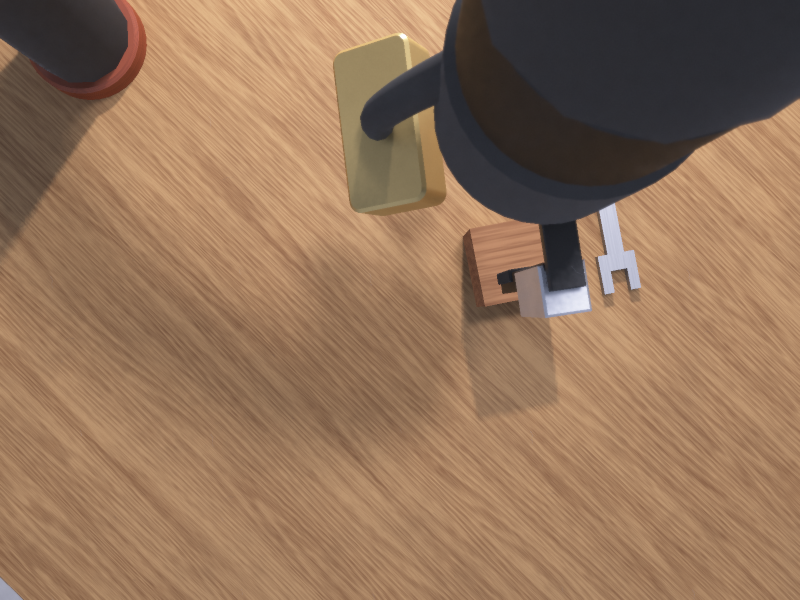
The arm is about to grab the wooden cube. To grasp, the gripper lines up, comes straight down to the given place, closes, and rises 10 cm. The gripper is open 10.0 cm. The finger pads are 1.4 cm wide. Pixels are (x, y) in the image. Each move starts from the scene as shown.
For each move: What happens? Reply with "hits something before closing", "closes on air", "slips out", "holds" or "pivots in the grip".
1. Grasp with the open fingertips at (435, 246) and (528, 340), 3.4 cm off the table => slips out
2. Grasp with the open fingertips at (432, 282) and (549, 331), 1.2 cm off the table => slips out
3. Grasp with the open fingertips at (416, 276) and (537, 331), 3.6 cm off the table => slips out
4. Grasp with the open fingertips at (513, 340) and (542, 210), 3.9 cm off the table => holds
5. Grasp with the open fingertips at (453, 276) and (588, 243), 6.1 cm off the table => closes on air
